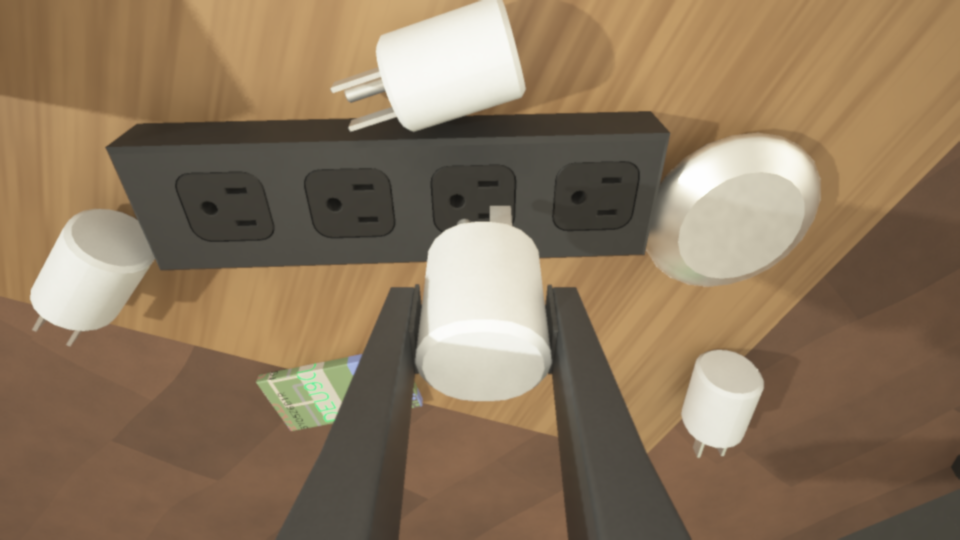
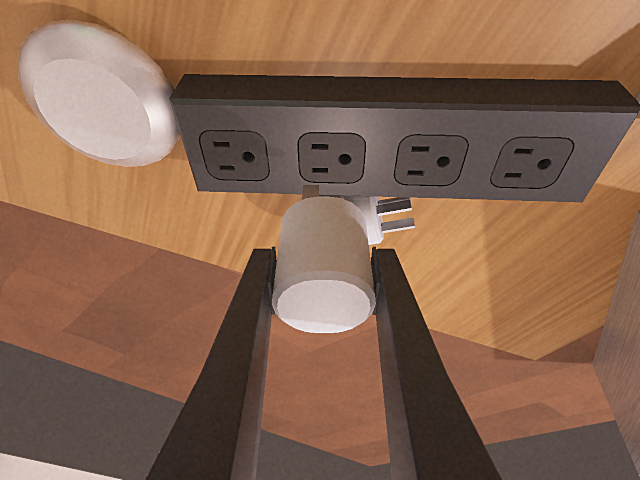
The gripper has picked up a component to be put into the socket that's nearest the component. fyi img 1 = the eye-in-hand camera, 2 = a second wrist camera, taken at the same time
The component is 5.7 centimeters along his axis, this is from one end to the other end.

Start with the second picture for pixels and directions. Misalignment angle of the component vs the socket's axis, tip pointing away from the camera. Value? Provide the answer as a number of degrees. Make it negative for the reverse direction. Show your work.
If it were straight, the component would be seen about 42° from end-on
It's seen about 36° from end-on
Its rear end leans 42 - 36 = 6° towards the camera, so its tip points away from the camera
Answer: 6
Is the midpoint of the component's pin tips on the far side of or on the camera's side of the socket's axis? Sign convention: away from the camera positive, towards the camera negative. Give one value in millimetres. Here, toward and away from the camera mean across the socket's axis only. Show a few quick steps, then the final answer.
The second picture: tip at (323, 198), socket at (331, 159)
The first picture: tip at (483, 224), socket at (473, 201)
Let g be the gap along the axis, d the offset away from the second picture's camera, and s the offset to the right in the second picture
s ≈ -2.1 mm
In the second picture it looks 16.1 mm out along the axis: 0.59 g + 0.81 d + 0.01 s = 16.1
In the first picture it looks 7.4 mm out along the axis: 0.47 g - 0.88 d - 0.09 s = 7.4
Solving: g = 22.3 mm, d = 3.7 mm
Answer: 3.7
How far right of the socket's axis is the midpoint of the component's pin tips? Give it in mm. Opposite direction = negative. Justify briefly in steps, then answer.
Tip at (323, 198), socket at (331, 159)
Gap along the axis ≈ 22.2 mm
Pushed straight in, it lands at (326, 165)
Its miss has a component of 4.7 px left
Scale that way ≈ 2.24 px/mm
Offset = 4.7 / 2.24 = 2.1 mm
Answer: -2.1
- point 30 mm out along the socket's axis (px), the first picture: (477, 247)
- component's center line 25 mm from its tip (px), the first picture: (483, 277)
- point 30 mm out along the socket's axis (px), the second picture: (328, 205)
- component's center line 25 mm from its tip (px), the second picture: (323, 239)
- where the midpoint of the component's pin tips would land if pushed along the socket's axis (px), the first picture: (480, 191)
